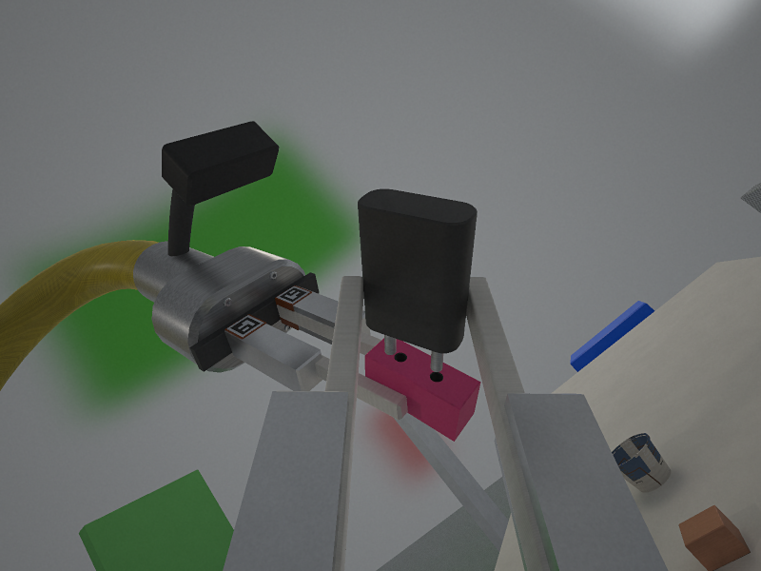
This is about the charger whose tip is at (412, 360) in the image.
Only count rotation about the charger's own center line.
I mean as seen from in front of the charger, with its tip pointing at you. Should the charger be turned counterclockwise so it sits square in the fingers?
No

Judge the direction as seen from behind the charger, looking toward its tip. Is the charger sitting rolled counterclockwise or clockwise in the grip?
Clockwise

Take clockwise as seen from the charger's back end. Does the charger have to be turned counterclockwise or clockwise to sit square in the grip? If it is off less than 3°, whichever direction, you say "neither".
Counterclockwise

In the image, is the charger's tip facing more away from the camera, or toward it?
Away
